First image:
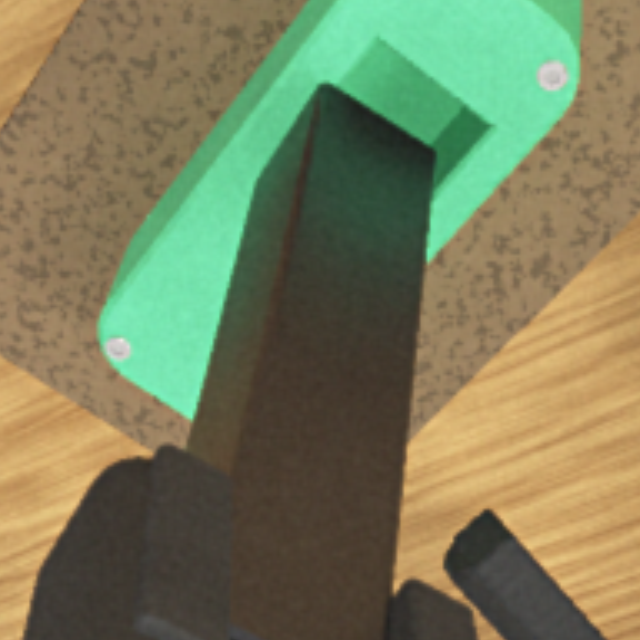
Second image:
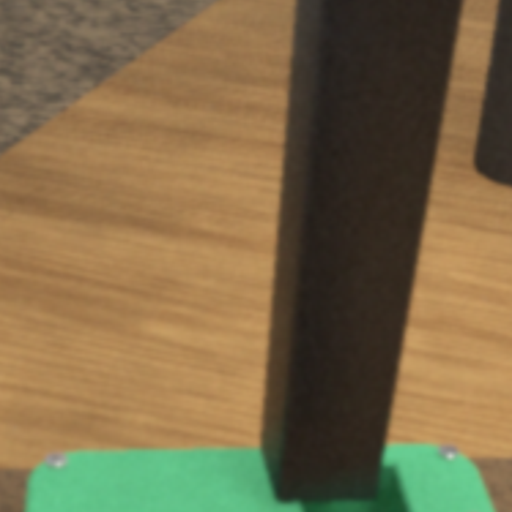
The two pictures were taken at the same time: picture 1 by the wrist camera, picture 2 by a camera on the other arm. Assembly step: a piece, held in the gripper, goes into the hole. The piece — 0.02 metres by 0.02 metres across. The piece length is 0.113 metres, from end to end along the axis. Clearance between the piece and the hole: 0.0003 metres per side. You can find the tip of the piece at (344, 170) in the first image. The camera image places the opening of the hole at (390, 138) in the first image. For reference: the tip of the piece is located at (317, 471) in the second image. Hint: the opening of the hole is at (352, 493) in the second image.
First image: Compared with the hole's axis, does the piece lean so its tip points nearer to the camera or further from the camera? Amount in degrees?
2.1° further

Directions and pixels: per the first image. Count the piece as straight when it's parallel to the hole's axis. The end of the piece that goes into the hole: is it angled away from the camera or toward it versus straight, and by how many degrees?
Away from the camera, 2.1°

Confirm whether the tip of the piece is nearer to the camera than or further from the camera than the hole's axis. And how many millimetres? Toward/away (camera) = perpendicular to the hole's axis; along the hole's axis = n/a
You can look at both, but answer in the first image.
4.8 mm further

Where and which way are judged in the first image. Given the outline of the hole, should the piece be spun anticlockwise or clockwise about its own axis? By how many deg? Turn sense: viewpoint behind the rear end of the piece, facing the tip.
4.1° clockwise

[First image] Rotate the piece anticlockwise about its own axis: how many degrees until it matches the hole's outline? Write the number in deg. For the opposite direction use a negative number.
-4.1

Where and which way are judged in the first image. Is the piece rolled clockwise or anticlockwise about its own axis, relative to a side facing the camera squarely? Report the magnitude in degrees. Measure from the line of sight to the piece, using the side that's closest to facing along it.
22.7° clockwise
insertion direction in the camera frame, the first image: [0.14, -0.69, 0.71]
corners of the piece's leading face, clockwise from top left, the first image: (322, 77), (440, 153), (365, 256), (251, 187)
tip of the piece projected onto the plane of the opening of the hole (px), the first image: (347, 159)
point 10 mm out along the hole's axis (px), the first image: (383, 173)
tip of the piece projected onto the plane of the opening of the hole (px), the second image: (316, 485)
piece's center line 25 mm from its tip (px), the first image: (328, 257)

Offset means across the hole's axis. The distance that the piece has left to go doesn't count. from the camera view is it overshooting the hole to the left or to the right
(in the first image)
to the left

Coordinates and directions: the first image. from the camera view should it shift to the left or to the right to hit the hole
to the right
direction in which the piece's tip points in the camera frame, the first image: [0.11, -0.67, 0.73]
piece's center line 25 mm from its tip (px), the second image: (332, 354)

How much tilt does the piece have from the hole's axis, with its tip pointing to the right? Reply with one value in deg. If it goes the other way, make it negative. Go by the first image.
-1.4
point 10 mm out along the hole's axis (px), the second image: (356, 449)

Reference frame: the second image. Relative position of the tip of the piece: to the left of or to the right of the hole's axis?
left
